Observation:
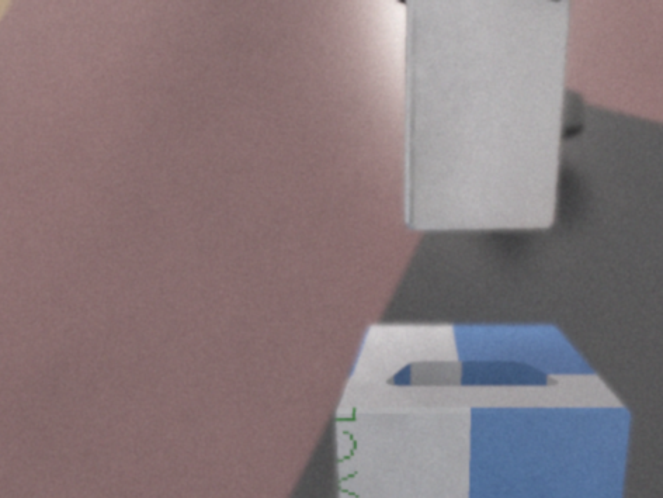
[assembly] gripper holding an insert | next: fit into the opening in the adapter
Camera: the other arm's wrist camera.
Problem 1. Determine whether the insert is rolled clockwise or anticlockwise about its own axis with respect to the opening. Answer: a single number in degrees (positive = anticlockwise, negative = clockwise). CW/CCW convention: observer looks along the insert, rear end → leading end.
22
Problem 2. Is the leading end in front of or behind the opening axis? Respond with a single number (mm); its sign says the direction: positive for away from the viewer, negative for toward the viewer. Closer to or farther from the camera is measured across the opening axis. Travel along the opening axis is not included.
3
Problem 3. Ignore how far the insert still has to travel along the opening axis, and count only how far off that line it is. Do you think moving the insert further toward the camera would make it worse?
No
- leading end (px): (470, 226)
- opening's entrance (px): (470, 372)
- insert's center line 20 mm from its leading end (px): (477, 46)
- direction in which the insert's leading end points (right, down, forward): [-0.02, 0.96, 0.27]
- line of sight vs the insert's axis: 86°
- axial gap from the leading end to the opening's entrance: 18 mm
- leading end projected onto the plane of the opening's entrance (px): (467, 364)
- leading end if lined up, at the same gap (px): (473, 228)
